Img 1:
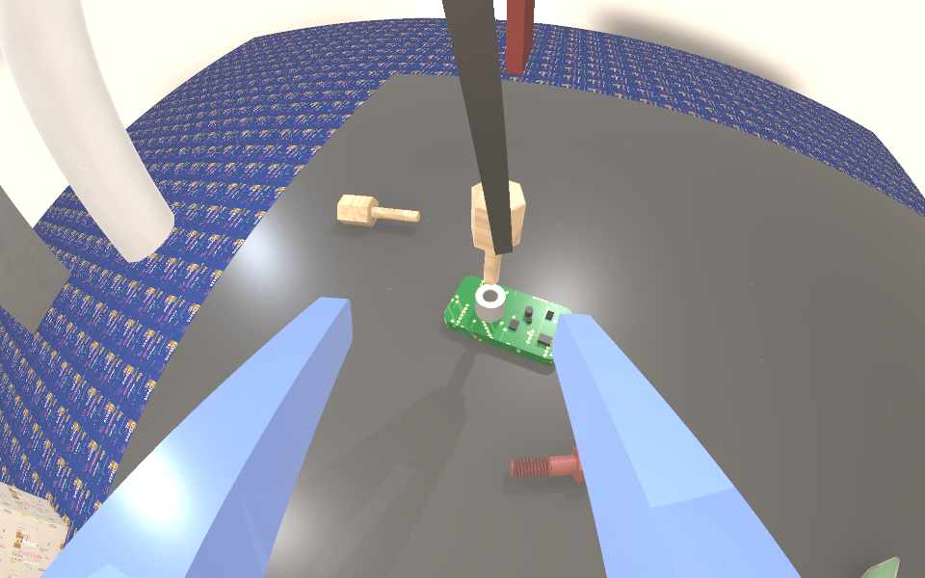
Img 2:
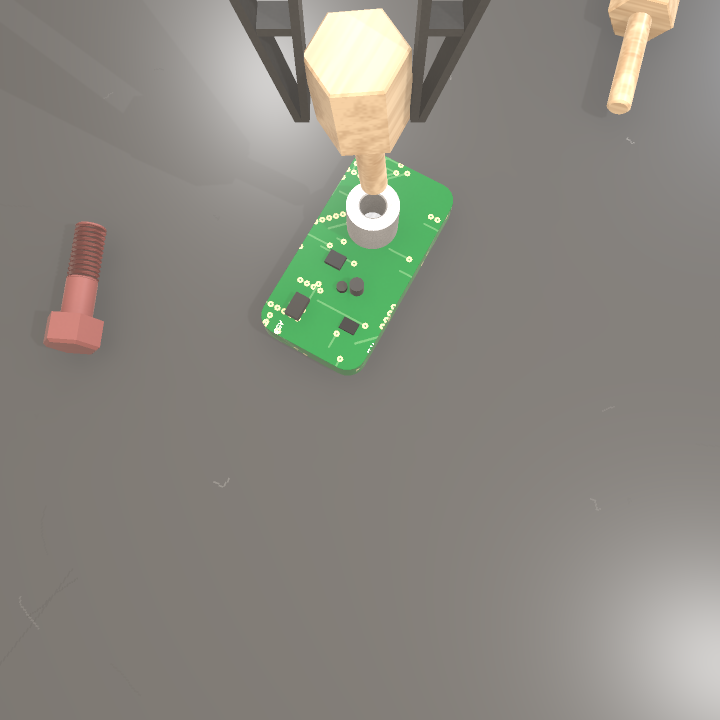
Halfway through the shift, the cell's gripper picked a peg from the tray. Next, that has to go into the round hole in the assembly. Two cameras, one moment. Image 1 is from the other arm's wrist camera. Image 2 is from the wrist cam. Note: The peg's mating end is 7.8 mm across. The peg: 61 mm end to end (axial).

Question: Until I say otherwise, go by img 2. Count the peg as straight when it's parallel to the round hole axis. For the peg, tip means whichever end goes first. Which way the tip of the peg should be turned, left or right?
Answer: It should be turned to the left.
